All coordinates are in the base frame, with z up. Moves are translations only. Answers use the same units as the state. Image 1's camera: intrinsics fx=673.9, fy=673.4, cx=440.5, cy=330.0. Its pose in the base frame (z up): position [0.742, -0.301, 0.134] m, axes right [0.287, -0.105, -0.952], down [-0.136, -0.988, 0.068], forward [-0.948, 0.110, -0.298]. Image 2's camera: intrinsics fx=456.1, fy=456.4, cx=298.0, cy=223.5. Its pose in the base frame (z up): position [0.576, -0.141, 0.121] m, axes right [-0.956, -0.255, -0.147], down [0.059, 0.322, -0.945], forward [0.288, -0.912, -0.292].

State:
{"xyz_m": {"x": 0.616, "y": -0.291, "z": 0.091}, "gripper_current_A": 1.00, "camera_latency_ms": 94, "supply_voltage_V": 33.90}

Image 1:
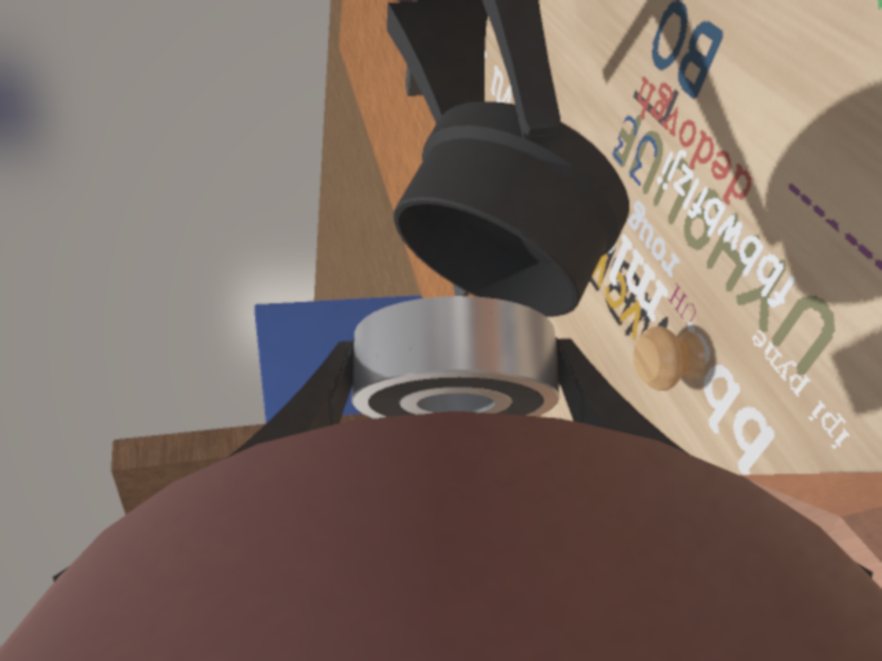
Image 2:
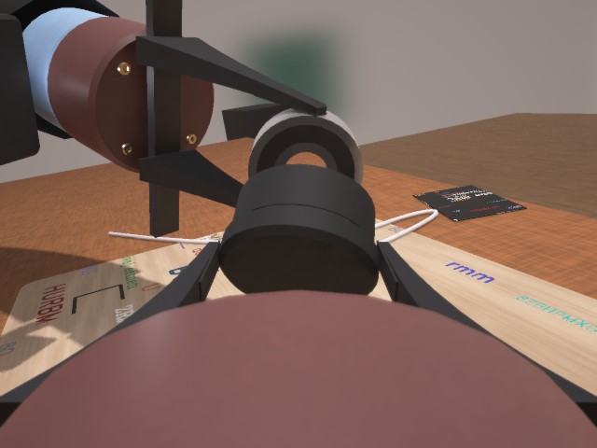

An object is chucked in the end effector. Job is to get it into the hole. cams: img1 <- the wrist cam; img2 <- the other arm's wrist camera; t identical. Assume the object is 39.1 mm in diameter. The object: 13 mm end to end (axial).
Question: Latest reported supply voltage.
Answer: 33.90 V

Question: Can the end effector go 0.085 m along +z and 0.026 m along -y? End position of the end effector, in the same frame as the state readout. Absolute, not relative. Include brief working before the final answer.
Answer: Now at {"x": 0.616, "y": -0.291, "z": 0.091}
Move by {"x": 0.000, "y": -0.026, "z": 0.085}
x: 0.616 + 0.000 = 0.616
y: -0.291 - 0.026 = -0.317
z: 0.091 + 0.085 = 0.176
So: {"x": 0.616, "y": -0.317, "z": 0.176}
